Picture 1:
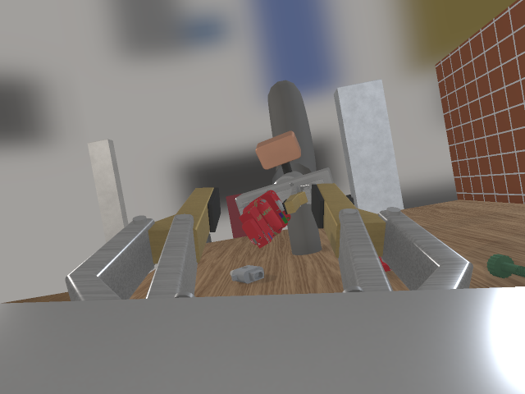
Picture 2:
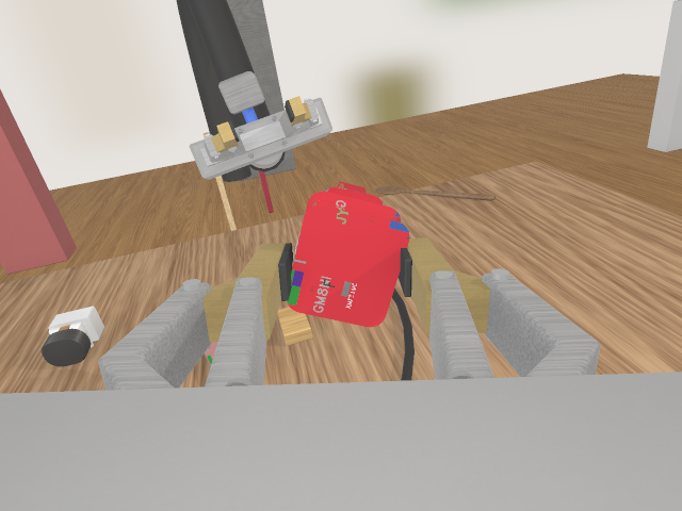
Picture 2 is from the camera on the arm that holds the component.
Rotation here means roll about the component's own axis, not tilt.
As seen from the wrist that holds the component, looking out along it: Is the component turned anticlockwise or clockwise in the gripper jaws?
clockwise

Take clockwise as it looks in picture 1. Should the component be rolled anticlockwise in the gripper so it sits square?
no

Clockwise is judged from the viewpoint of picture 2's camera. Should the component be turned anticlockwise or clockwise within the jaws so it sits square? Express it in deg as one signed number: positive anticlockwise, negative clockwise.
16

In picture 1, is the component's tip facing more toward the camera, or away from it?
toward
